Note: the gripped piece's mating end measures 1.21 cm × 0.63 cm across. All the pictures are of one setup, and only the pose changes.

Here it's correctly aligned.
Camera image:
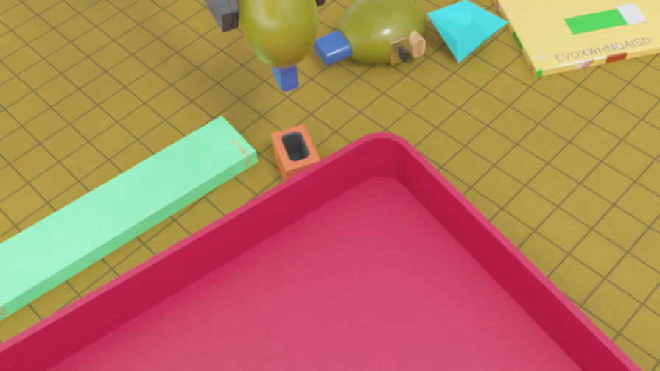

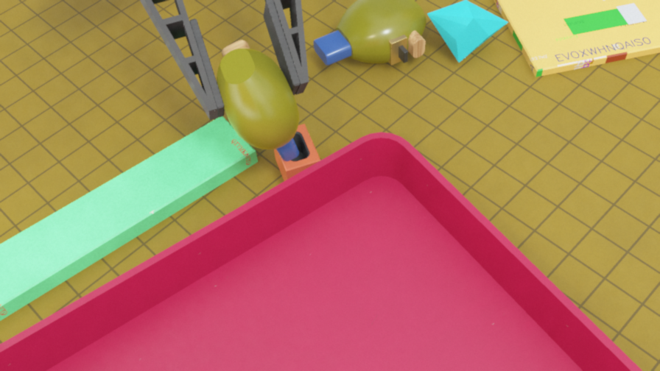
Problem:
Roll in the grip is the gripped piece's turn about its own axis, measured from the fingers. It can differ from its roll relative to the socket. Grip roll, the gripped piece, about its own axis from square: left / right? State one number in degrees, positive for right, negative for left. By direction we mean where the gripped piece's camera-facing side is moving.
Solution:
0.0
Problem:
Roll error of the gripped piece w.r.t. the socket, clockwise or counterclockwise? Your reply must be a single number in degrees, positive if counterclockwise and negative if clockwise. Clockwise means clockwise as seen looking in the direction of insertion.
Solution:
+0.4

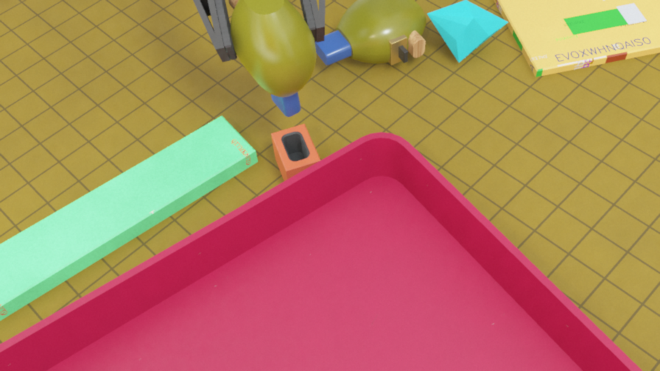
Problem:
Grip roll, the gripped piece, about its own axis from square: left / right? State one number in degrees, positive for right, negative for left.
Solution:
+21.2
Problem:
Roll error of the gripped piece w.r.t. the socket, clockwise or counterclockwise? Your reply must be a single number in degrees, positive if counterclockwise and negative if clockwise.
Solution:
+12.8

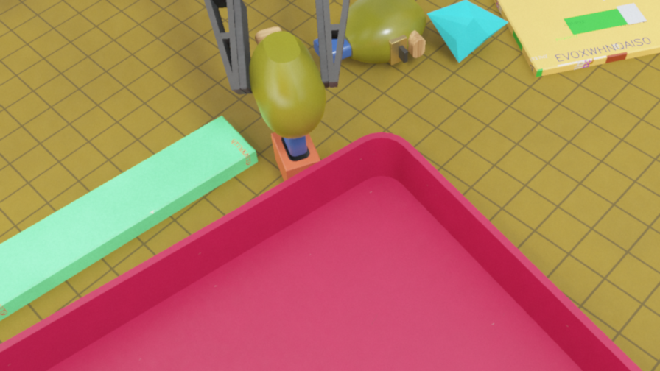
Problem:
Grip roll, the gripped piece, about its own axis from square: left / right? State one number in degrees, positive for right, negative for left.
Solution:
+16.4
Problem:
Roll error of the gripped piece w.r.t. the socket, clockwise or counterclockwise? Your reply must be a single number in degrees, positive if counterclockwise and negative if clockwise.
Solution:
0.0

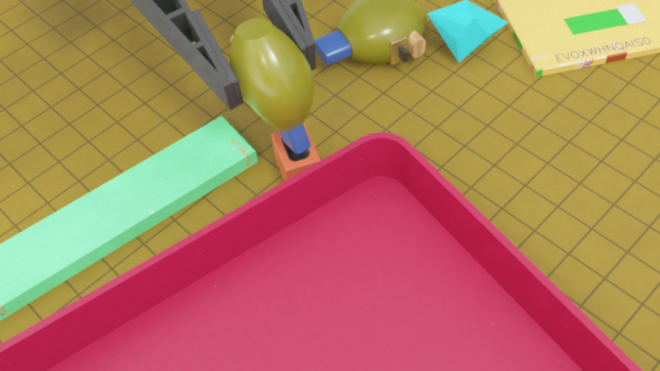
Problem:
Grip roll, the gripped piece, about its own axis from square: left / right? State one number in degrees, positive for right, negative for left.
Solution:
+4.9
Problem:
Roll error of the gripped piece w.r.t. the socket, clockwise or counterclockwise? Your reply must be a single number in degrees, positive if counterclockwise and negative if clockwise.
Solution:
+12.4

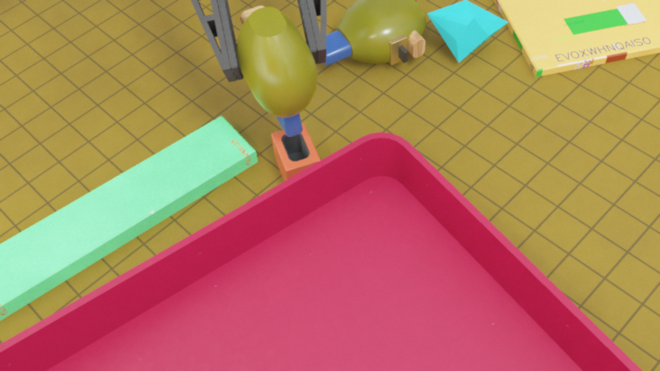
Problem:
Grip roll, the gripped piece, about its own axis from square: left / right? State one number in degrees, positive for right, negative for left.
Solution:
+12.7
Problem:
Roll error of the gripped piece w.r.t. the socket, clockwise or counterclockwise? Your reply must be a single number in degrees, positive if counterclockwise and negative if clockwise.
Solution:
+3.9

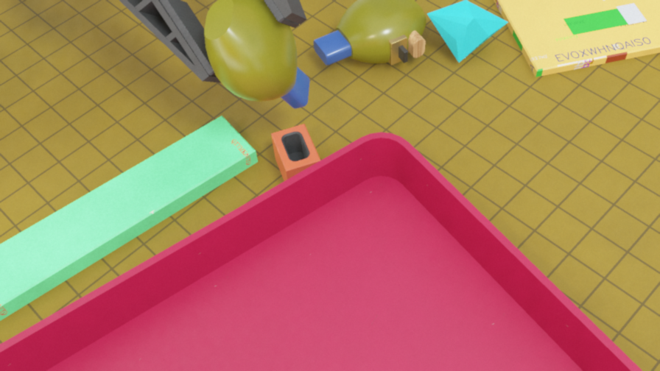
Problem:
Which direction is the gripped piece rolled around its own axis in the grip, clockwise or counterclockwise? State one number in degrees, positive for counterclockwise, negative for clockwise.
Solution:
-26.6
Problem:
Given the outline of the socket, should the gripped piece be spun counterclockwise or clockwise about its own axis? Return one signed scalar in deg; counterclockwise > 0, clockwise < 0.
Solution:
+26.6
